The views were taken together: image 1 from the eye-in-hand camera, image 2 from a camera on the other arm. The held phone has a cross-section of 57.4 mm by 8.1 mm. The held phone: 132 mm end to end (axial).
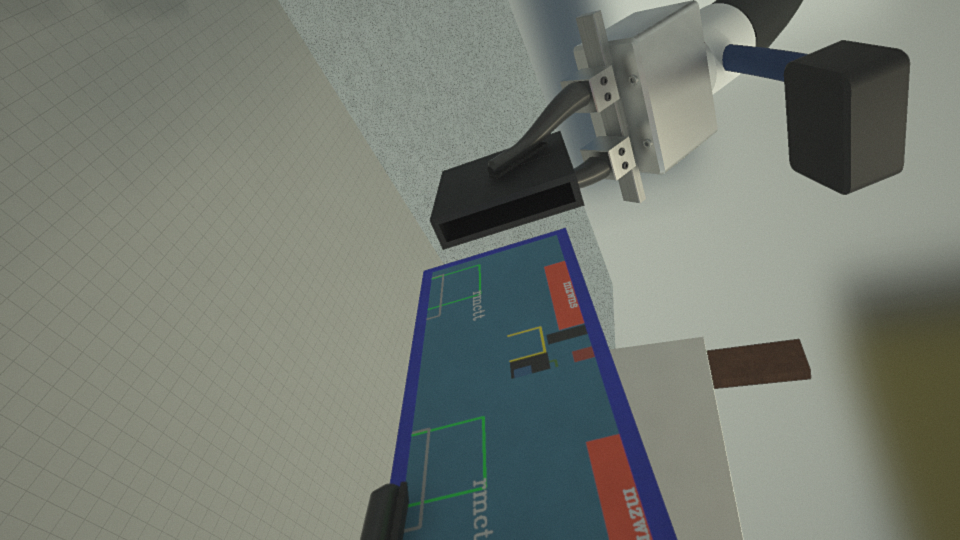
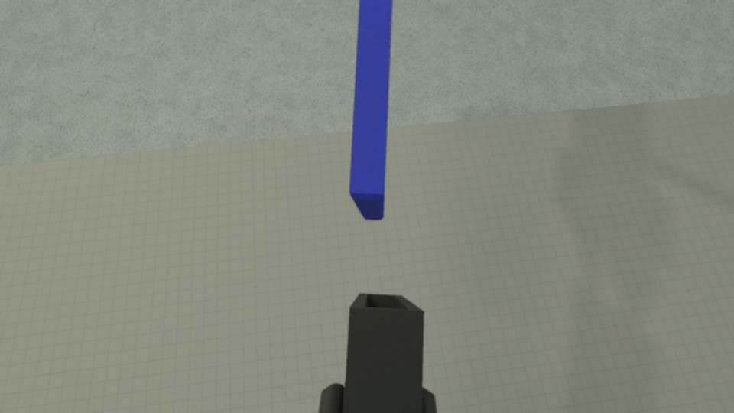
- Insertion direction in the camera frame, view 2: [-0.05, 0.98, -0.18]

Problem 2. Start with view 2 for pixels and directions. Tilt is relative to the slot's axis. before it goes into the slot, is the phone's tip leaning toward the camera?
no

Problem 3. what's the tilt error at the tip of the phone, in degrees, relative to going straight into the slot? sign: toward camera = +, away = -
-3°
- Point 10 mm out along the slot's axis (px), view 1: (506, 223)

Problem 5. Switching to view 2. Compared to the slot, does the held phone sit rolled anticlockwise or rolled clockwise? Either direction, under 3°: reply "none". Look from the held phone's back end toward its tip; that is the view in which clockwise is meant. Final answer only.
none
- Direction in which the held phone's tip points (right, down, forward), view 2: [-0.05, 0.99, -0.13]

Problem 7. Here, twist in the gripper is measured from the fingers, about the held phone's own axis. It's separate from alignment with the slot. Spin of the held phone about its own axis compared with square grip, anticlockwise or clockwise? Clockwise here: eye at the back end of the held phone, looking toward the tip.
Anticlockwise
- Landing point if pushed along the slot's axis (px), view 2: (366, 297)

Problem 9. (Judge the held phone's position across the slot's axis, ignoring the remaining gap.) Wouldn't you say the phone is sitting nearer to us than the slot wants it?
No

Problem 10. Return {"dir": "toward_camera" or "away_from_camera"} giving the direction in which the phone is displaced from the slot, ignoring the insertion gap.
{"dir": "away_from_camera"}
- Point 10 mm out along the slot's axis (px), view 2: (384, 264)
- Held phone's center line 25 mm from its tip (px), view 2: (373, 134)
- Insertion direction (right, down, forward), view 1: [0.02, -0.51, 0.86]
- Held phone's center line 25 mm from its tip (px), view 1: (499, 291)

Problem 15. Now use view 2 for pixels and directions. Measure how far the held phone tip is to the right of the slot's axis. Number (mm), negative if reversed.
-4.9

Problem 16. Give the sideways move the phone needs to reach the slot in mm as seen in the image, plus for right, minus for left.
+4.9 mm
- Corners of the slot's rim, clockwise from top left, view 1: (438, 224), (570, 181), (576, 201), (446, 242)
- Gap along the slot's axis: 25.8 mm
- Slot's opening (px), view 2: (382, 299)
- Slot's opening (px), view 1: (506, 213)
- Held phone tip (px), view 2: (370, 212)
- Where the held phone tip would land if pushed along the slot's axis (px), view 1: (496, 227)
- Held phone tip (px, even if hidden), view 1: (496, 256)

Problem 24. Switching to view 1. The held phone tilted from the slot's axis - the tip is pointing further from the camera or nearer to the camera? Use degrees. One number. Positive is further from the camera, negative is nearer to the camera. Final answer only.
1
